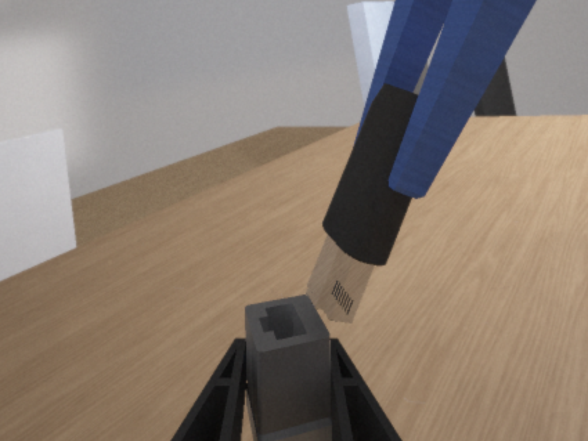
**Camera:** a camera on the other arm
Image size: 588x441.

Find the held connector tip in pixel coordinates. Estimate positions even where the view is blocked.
(328, 304)
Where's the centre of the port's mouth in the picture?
(285, 320)
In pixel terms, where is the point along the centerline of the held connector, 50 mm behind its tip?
(405, 111)
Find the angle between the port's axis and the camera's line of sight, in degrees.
59 degrees
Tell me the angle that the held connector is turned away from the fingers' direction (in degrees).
0 degrees
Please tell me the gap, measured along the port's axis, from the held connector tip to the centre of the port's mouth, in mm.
2.3 mm
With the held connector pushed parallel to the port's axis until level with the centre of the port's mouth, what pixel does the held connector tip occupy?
(328, 314)
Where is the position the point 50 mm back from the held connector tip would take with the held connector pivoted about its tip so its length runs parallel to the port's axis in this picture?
(321, 94)
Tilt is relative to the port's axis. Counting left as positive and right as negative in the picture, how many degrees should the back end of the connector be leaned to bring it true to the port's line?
25°
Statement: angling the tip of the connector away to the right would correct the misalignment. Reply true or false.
true
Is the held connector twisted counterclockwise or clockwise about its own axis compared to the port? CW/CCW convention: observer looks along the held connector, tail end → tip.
Counterclockwise
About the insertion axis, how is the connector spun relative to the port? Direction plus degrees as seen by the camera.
CCW 10°
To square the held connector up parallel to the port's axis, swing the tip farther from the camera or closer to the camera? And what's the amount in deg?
Farther, 1 degree
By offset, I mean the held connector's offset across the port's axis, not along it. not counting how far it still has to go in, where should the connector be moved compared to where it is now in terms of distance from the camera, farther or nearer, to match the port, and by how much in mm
nearer, 2.1 mm
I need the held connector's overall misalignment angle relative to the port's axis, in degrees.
25 degrees
